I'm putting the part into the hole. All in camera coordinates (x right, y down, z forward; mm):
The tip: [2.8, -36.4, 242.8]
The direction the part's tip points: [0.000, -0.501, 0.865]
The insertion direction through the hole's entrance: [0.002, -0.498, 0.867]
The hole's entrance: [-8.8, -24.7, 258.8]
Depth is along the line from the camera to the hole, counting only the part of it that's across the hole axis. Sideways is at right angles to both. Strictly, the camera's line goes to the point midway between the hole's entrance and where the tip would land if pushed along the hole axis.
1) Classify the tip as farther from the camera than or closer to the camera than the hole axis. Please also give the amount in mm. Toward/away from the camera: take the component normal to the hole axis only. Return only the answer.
18.5 mm closer
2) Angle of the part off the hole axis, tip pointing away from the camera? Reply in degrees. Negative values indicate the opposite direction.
0
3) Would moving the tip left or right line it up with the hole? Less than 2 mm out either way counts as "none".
Left
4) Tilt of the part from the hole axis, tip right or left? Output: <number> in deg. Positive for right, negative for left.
0
